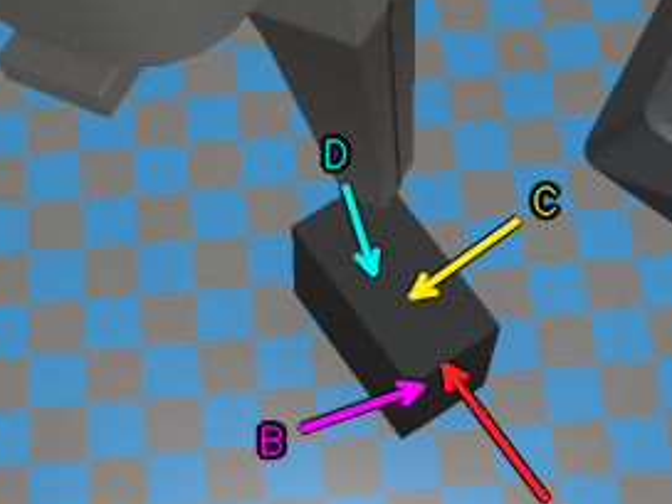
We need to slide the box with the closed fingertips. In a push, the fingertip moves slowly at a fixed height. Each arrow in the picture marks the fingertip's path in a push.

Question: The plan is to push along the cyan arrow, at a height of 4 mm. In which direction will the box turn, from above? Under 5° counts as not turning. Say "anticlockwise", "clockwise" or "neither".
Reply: neither
